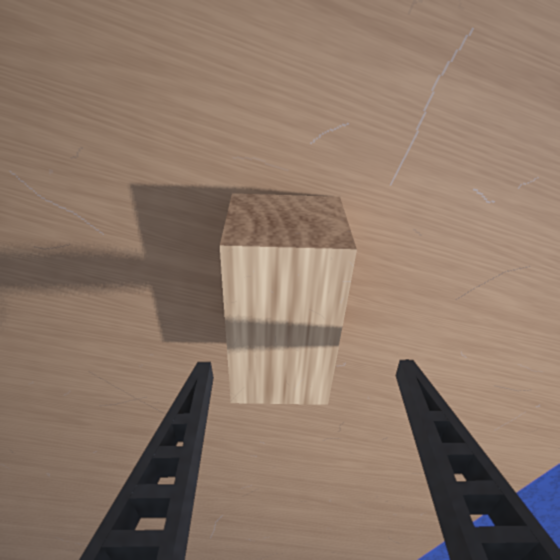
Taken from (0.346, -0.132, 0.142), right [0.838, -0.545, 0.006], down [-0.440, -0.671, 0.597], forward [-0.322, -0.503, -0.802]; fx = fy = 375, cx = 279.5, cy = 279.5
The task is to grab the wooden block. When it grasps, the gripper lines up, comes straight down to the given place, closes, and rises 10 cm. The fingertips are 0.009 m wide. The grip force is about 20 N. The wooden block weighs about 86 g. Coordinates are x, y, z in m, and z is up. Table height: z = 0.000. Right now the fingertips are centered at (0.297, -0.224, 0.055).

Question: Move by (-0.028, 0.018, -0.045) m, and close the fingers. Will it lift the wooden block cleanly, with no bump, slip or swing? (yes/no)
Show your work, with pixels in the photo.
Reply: Open fingertips: (151, 290) and (297, 288)
Their height above the table: 0.010 m
Way in: a finger hits the wooden block at (300, 345).
Answer: no

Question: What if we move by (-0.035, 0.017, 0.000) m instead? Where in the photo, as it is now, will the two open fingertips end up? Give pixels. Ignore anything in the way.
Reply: (106, 378) and (287, 376)

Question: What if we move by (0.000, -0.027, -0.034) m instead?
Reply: (259, 343) and (401, 342)

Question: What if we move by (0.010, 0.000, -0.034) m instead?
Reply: (242, 296) and (399, 294)

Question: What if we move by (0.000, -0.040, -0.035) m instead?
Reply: (275, 357) and (410, 356)

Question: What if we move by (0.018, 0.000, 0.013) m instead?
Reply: (253, 382) and (465, 379)

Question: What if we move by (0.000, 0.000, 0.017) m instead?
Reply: (204, 410) and (410, 408)

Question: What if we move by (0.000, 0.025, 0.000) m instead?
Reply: (161, 325) and (366, 323)
